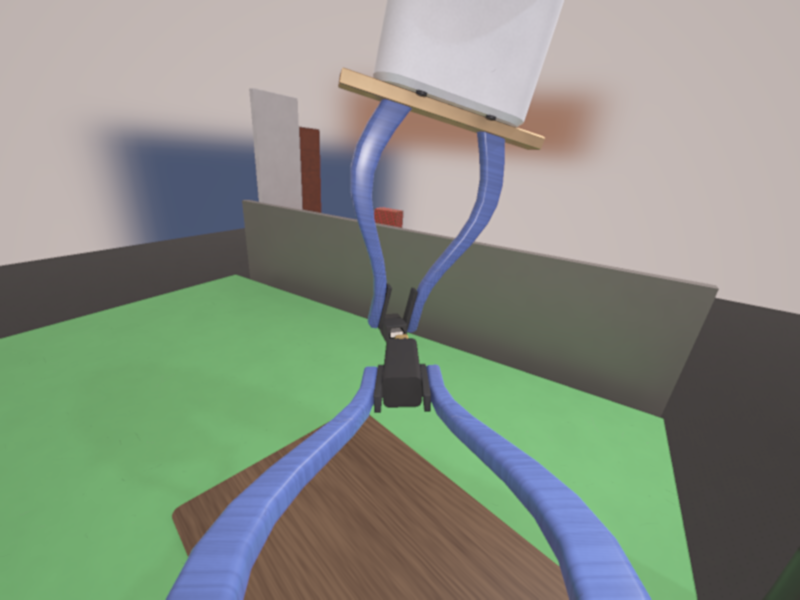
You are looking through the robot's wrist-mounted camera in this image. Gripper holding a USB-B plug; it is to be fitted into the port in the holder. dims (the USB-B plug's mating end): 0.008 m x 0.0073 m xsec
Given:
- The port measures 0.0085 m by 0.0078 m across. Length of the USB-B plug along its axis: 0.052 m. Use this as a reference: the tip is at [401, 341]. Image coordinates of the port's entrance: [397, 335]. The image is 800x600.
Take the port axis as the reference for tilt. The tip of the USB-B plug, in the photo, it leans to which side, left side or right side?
right

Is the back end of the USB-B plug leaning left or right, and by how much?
Left, 14°

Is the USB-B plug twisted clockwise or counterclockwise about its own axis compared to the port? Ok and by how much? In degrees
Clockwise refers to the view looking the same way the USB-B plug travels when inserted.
0°

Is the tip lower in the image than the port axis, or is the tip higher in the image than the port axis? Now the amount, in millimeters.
0.1 mm lower

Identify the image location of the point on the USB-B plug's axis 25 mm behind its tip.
[401, 361]

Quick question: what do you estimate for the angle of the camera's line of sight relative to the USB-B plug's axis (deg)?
21

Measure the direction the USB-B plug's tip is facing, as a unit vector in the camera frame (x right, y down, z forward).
[0.00, -0.25, 0.97]

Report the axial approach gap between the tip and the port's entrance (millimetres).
9.4

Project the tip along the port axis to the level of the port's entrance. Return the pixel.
[397, 335]
